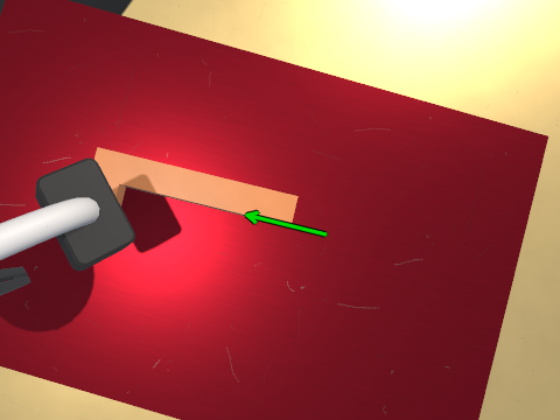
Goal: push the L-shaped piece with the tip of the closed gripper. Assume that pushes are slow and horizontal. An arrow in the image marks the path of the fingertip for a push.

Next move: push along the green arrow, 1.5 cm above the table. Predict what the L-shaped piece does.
It slides along with almost no turn.

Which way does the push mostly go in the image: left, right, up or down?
left
